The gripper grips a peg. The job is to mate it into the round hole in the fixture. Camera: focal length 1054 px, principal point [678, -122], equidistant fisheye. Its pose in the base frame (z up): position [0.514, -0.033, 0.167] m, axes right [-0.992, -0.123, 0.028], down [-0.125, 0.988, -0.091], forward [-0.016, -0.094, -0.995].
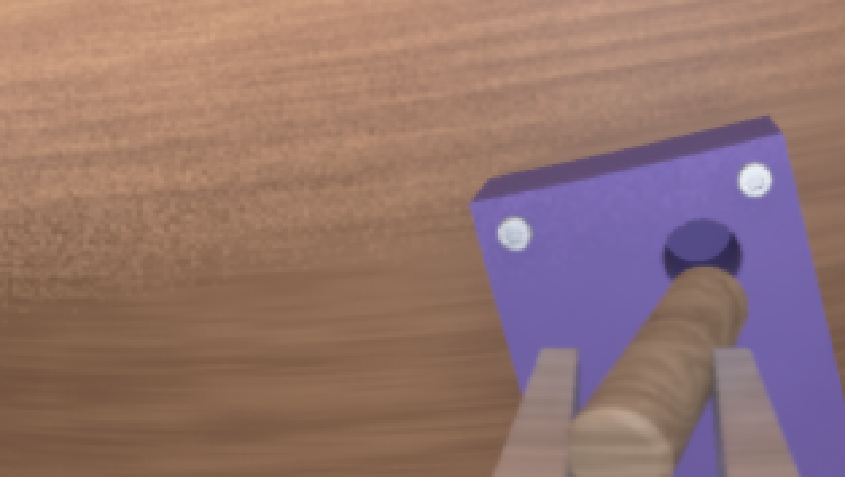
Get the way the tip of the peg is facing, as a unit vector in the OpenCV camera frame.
[0.23, 0.02, 0.97]
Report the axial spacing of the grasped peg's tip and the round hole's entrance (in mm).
16.9 mm
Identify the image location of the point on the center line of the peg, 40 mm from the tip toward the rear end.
[620, 451]
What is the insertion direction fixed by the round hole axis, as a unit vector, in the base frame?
[0.00, 0.00, -1.00]
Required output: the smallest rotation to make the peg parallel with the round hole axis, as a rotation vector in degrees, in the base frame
[6, -14, 0]
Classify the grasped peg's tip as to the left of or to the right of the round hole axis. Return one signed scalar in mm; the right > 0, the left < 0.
-0.3
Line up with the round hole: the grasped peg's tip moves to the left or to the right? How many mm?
right, 0.3 mm
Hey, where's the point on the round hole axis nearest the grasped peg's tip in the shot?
[709, 293]
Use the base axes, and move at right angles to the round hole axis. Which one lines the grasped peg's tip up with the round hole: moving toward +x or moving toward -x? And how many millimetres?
+x, 0.1 mm
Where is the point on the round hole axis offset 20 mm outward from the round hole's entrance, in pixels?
[710, 300]
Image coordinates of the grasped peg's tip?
[708, 302]
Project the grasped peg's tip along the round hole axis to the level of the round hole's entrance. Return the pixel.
[702, 267]
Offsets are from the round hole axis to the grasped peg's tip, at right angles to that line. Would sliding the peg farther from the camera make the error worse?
Yes
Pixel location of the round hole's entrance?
[702, 258]
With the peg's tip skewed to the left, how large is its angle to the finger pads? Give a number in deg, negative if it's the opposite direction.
-15.1
